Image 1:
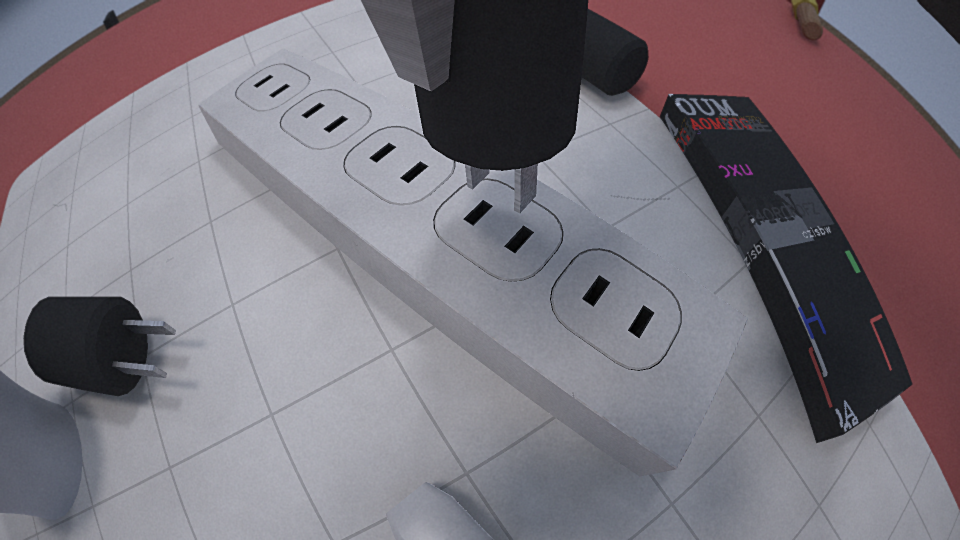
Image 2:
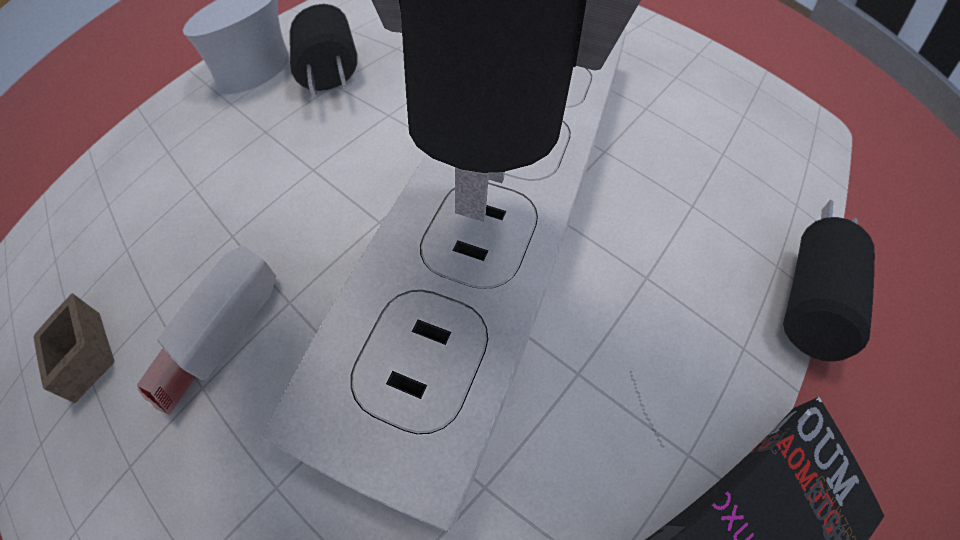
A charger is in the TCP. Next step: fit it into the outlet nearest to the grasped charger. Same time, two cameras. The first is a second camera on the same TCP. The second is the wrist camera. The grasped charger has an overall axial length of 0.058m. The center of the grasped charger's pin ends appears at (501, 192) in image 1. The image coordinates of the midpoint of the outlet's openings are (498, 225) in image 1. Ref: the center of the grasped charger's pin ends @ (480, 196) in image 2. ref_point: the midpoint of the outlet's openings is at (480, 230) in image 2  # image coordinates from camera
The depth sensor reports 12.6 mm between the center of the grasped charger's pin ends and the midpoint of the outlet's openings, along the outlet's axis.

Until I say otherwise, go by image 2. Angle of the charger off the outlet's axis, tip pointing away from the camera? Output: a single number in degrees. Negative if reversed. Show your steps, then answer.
Tip at (480, 196)
30 mm back along its center line: (488, 75)
If it were straight, that would be at (480, 83)
The difference has a component of 9.3 px further from the camera
At about 3.2 px/mm, that's 9.3 / 3.2 = 2.9 mm
Its back end leans asin(2.9 / 30) = 6° that way, so its tip points nearer to the camera
Answer: -6
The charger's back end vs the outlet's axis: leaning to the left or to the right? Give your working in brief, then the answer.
Tip at (480, 196)
30 mm back along its center line: (488, 75)
If it were straight, that would be at (480, 83)
The difference has a component of 7.6 px to the right
At about 5.88 px/mm, that's 7.6 / 5.88 = 1.3 mm
Its back end leans asin(1.3 / 30) = 2° that way, so its tip points to the left
Answer: right
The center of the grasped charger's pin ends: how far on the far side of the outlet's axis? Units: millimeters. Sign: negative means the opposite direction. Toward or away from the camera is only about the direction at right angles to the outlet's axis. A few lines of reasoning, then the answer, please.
Image 2: tip at (480, 196), outlet at (480, 230)
Image 1: tip at (501, 192), outlet at (498, 225)
Let g be the gap along the axis, d the offset away from image 2's camera, and s the offset to the right in image 2
s ≈ 0.0 mm
In image 2 it looks 7.4 mm out along the axis: 0.58 g + 0.81 d = 7.4
In image 1 it looks 0.0 mm across the axis (right is positive): -0.98 d + 0.2 s = 0.0
Solving: g = 12.8 mm, d = 0.0 mm
Answer: 0.0
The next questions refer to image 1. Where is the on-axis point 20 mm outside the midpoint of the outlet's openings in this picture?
(503, 169)
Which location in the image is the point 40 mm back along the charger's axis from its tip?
(494, 22)
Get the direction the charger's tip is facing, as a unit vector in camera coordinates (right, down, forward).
[0.06, 0.56, 0.83]
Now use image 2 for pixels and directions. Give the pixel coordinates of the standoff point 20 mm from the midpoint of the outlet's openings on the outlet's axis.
(480, 173)
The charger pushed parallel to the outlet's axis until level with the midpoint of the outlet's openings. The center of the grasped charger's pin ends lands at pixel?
(480, 230)
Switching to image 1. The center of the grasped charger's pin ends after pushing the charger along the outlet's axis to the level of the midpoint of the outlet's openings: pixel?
(498, 225)
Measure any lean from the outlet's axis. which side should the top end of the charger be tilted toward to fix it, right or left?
right
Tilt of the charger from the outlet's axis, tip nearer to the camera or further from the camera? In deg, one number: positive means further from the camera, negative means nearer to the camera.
-4
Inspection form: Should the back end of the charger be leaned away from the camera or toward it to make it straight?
The back end should be leaned 4° toward the camera.
